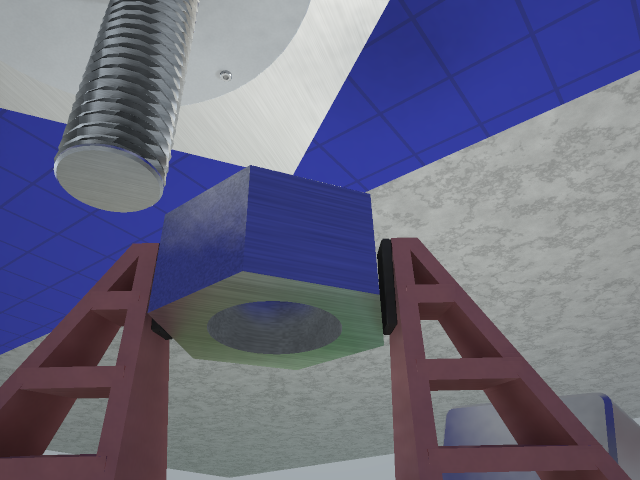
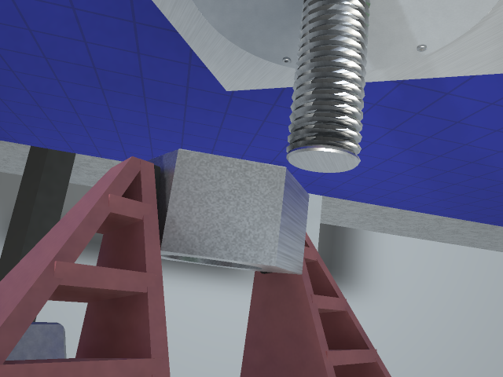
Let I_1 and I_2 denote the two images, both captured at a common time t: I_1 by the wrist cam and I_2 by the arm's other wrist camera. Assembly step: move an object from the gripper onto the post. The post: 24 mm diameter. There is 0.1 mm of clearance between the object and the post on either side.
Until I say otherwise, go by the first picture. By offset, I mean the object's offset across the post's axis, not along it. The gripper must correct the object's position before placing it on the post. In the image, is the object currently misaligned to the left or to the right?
To the right
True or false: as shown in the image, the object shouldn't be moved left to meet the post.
False
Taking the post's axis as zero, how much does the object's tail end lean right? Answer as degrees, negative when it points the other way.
0
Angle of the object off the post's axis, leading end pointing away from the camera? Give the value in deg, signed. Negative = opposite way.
0
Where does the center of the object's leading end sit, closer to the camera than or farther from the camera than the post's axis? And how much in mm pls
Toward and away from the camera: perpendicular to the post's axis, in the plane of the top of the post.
13.6 mm closer
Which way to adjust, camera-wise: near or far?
Far.
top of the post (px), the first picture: (109, 183)
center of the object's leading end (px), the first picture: (278, 235)
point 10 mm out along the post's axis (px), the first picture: (99, 220)
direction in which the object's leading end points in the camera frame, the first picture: [-0.02, -0.84, 0.54]
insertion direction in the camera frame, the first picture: [-0.02, -0.84, 0.54]
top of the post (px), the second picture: (322, 162)
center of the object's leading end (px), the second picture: (223, 179)
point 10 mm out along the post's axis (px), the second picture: (319, 192)
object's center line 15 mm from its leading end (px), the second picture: (215, 239)
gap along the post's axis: 16.4 mm
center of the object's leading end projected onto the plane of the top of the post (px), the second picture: (232, 119)
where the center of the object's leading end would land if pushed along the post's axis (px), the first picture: (279, 173)
